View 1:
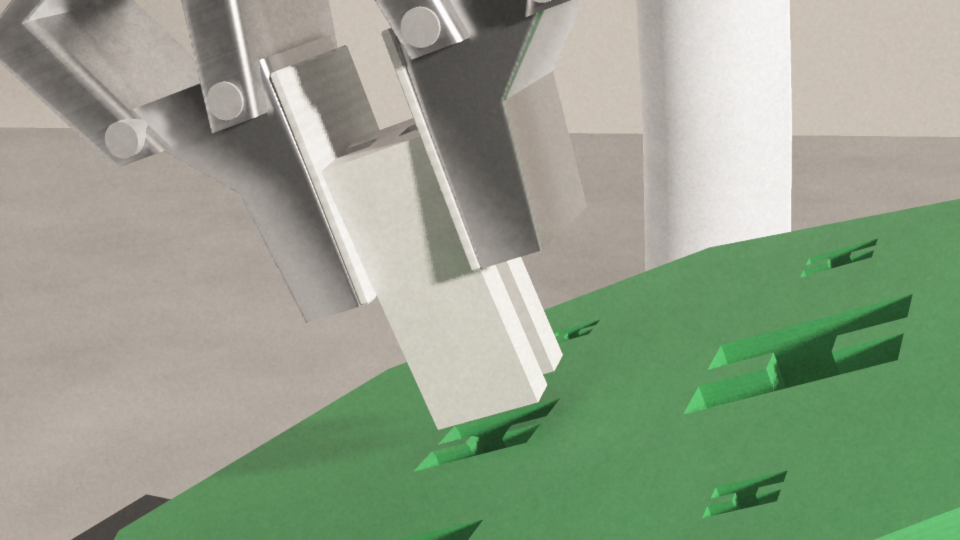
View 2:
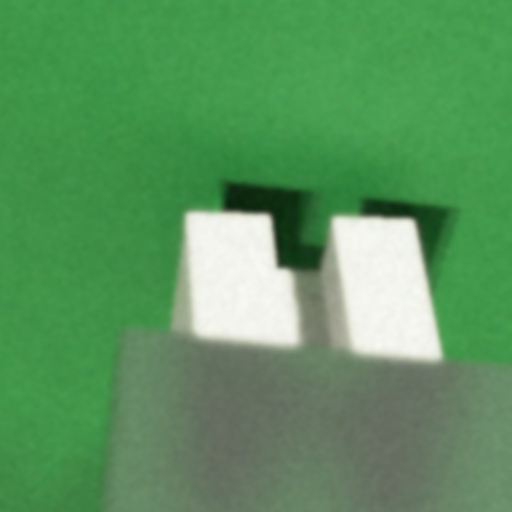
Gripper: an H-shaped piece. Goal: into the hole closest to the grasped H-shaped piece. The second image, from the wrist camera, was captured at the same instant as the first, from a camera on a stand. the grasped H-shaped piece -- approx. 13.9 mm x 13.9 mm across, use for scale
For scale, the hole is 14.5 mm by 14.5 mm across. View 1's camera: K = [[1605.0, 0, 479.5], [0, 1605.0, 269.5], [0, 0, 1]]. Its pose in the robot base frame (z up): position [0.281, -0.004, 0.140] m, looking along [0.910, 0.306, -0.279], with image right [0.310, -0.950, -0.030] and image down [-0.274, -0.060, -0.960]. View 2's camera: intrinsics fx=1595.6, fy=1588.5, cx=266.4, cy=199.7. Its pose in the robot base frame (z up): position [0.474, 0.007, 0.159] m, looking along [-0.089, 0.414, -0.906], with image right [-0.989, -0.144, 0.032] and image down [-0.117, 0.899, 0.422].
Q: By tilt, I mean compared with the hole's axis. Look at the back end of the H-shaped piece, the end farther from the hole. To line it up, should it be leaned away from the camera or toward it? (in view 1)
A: Away
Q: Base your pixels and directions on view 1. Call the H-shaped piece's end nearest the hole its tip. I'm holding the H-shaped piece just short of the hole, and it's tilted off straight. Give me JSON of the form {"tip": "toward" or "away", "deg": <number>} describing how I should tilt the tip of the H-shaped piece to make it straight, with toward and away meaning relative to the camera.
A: {"tip": "toward", "deg": 5}
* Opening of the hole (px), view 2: (320, 275)
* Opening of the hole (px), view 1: (488, 433)
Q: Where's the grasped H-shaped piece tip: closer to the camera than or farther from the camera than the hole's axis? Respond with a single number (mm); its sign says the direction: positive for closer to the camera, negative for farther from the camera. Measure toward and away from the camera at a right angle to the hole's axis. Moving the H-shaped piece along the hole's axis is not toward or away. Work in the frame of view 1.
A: -1.5
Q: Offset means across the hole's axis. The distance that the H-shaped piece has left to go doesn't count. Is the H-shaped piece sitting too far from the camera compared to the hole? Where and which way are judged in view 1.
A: Yes
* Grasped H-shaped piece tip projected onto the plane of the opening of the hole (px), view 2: (285, 245)
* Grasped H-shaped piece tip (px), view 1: (501, 391)
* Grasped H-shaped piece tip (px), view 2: (285, 292)
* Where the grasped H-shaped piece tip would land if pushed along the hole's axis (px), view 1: (512, 421)
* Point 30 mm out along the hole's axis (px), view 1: (403, 214)
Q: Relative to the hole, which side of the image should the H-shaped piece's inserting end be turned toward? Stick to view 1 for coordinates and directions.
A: Left
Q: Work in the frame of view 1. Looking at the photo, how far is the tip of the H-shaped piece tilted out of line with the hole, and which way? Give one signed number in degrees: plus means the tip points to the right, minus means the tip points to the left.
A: 3°
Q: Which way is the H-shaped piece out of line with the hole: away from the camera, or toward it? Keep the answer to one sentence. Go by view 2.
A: It is out of line toward the camera.
